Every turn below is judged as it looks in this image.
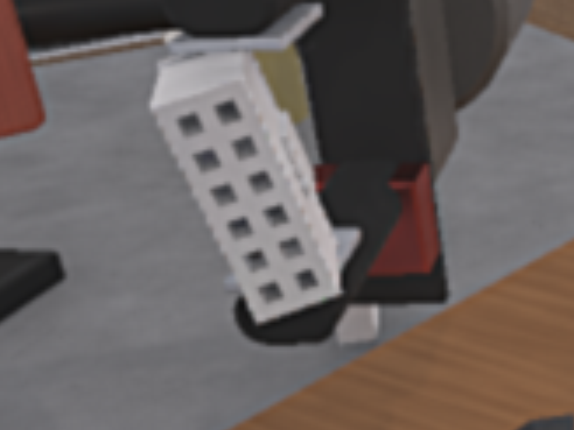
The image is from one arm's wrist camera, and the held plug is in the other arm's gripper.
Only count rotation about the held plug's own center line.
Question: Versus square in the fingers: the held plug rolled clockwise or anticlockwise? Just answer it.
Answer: Anticlockwise
